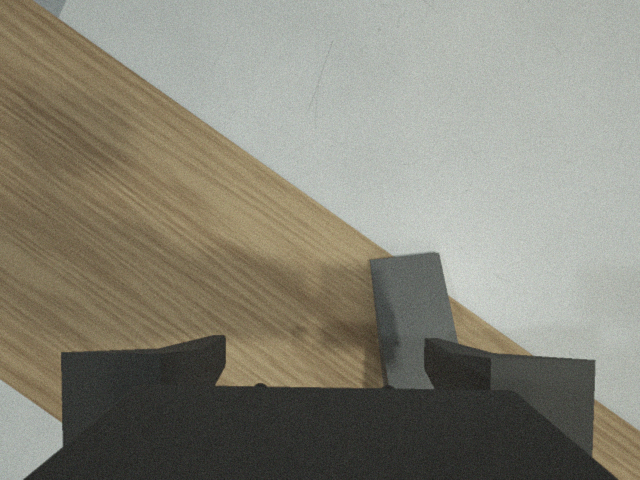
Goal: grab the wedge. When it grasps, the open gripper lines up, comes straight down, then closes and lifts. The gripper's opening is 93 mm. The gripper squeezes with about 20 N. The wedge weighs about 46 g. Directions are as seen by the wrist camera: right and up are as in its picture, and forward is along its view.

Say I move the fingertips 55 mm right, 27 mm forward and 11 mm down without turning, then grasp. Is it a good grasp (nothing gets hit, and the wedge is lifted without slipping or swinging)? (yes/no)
yes

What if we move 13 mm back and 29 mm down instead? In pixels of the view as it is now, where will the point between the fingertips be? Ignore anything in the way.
(324, 430)
